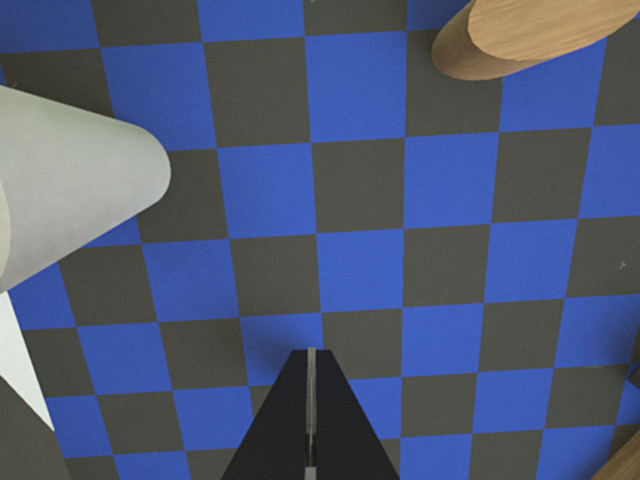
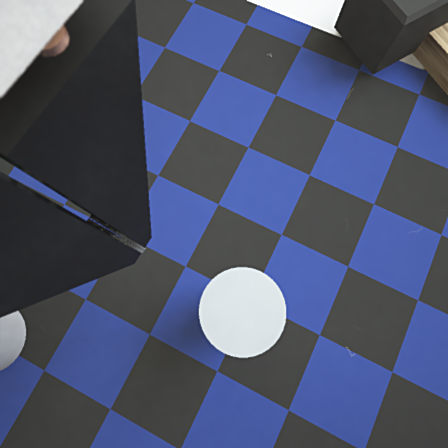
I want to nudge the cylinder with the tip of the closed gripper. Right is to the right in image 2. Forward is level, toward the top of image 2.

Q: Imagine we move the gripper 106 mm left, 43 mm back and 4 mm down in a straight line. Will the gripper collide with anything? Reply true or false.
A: true
